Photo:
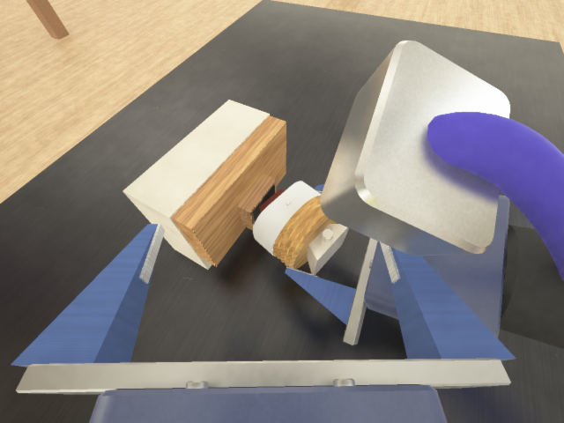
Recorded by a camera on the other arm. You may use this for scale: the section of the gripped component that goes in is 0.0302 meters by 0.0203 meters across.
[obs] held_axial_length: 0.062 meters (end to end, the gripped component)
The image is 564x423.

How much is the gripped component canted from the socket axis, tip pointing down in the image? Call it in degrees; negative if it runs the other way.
-12
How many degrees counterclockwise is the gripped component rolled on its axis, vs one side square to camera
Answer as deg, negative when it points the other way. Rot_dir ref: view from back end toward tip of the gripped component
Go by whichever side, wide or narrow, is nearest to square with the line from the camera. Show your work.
Across its tip, its midline runs from [260, 212] to [279, 195]
Square to the camera, that would run from [261, 214] to [278, 192]
So it's rolled about 23° clockwise
So: -23
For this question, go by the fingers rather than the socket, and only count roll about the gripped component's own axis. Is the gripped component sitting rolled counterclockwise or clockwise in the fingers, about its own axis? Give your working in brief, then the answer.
Across its tip, its midline runs from [260, 212] to [279, 195]
Square in the fingers, that would run from [260, 213] to [279, 193]
So it's rolled about 12° clockwise
So: clockwise
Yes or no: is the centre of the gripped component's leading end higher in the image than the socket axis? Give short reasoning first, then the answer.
Tip at [270, 203], socket at [265, 205]
Gap along the axis ≈ 8.4 mm
Pushed straight in, it lands at [261, 199]
Its miss has a component of 4.1 px up in the image
Scale that way ≈ 1.17 px/mm
Offset = 4.1 / 1.17 = 3.5 mm
So: yes
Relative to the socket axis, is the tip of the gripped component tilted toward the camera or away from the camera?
away
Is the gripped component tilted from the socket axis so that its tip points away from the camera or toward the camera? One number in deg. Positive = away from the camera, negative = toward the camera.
7
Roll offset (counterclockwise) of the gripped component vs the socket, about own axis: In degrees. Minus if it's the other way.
2
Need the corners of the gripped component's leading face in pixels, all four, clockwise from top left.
[259, 206], [279, 189], [280, 200], [261, 217]
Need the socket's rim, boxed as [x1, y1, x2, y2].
[252, 183, 275, 227]
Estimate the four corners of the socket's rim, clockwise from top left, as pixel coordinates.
[274, 183], [275, 199], [255, 227], [252, 212]
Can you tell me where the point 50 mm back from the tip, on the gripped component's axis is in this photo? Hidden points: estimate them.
[318, 241]
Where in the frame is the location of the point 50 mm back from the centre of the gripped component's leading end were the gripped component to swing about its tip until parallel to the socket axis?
[326, 230]
